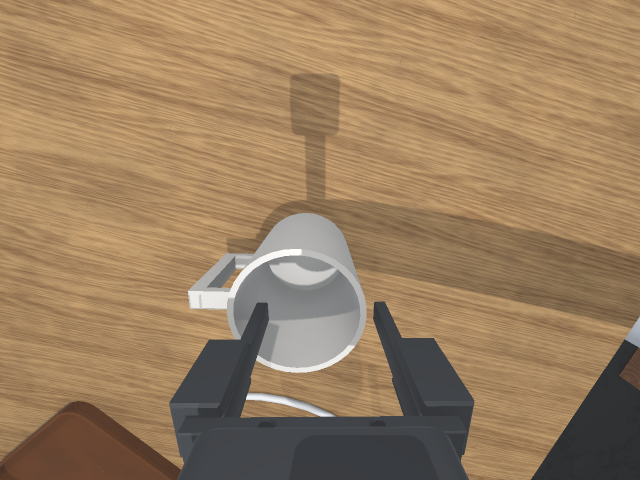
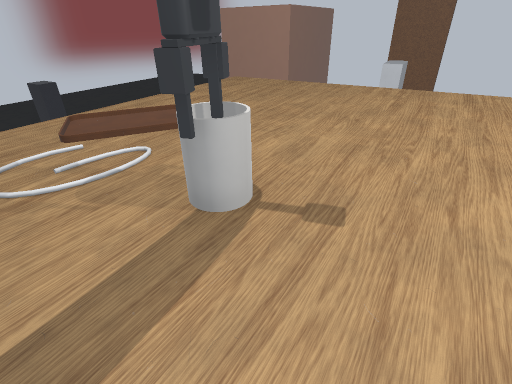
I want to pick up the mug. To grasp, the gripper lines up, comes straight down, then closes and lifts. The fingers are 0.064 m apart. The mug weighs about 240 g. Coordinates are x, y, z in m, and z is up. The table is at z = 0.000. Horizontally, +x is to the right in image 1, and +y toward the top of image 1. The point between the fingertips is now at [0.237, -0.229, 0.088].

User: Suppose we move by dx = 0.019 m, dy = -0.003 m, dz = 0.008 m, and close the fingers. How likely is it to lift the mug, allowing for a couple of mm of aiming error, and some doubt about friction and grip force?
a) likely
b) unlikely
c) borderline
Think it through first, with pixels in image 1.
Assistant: Open fingertips: [298, 322] and [407, 321]
Their height above the table: 0.096 m
Way in: clear.
The fingers overlap it by 0.007 m from their tips.
Width at the pads: 0.006 m
Once gripped, the pads press on it head-on.
Weight: about 240 g
Center of mass: [294, 273], 0.043 m horizontally from the middle of where it's gripped
The pads can hold that.
Answer: a

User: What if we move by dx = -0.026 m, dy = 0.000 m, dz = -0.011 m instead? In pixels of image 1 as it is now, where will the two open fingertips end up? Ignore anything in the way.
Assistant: [232, 302] and [330, 301]

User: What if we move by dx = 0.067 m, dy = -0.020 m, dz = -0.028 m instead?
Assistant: [367, 314] and [455, 313]

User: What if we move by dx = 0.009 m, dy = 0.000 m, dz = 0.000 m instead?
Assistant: [283, 311] and [388, 310]

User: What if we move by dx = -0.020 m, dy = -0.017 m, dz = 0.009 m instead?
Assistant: [233, 344] and [340, 343]

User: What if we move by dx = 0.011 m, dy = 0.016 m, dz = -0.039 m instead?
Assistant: [292, 263] and [379, 263]

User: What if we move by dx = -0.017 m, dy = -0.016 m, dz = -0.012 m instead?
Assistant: [247, 322] and [342, 321]

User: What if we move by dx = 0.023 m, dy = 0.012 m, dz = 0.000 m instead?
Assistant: [305, 292] and [412, 291]

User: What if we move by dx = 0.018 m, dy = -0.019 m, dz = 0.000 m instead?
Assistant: [298, 337] and [399, 336]
